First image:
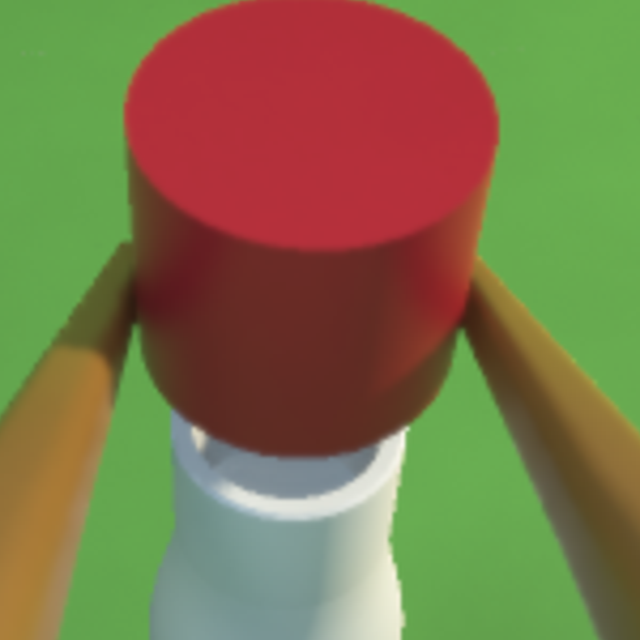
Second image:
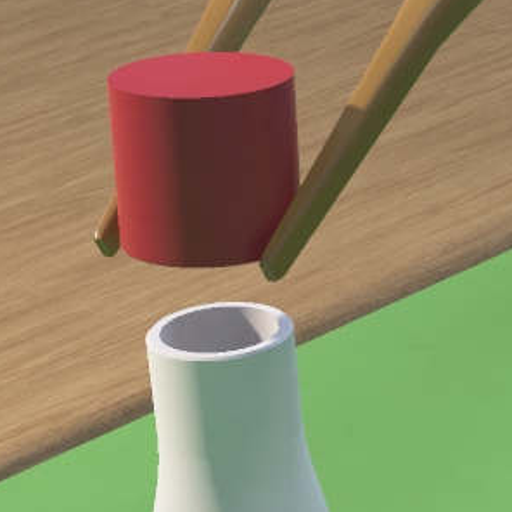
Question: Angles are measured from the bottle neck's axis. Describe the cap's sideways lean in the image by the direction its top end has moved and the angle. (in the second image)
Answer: Right, 2°

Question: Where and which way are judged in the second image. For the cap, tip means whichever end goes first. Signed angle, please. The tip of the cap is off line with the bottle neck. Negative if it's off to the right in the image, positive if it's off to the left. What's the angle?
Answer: 2°

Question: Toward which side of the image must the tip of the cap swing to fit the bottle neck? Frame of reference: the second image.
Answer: Right

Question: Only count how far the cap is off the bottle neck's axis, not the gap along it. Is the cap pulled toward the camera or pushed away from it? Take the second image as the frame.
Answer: pushed

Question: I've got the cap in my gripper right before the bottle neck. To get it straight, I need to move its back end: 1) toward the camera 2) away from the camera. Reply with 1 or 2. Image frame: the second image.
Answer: 1
